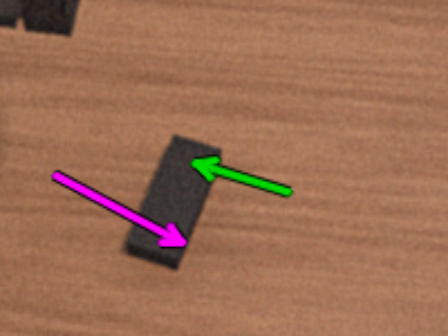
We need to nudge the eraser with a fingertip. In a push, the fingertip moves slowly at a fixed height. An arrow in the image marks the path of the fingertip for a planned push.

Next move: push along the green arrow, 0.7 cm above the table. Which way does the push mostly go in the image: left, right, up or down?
left

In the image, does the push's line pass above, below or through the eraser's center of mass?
Above it

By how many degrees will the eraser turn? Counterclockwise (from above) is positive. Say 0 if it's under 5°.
27
